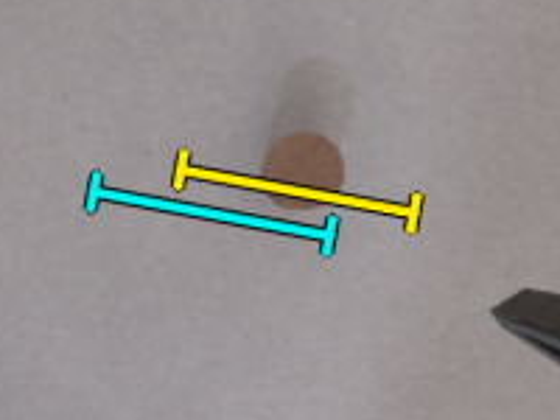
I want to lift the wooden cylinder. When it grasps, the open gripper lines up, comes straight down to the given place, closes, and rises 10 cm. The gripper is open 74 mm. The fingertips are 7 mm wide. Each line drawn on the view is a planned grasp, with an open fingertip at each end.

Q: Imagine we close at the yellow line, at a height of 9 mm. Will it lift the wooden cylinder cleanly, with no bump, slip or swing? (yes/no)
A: yes
